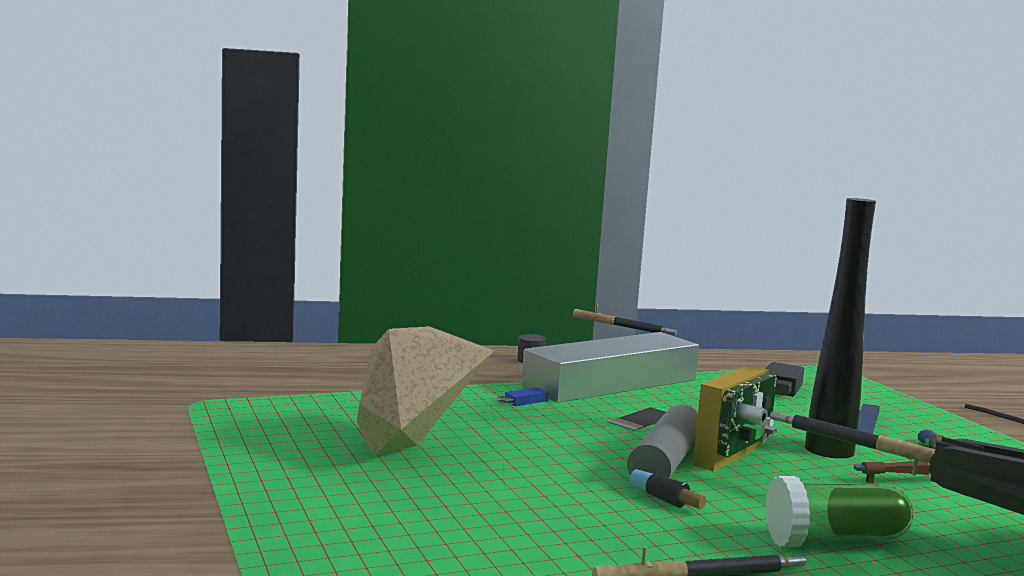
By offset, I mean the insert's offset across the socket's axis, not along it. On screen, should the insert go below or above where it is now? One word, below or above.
below

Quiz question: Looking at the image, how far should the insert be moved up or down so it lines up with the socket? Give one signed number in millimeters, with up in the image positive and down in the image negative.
-2 mm

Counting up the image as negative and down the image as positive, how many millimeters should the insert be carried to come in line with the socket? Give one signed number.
+2 mm

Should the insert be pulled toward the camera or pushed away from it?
pushed

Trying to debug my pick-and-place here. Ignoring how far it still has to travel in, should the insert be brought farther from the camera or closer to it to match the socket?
Farther

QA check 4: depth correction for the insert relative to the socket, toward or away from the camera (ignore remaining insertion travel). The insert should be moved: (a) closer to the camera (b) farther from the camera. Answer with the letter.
b
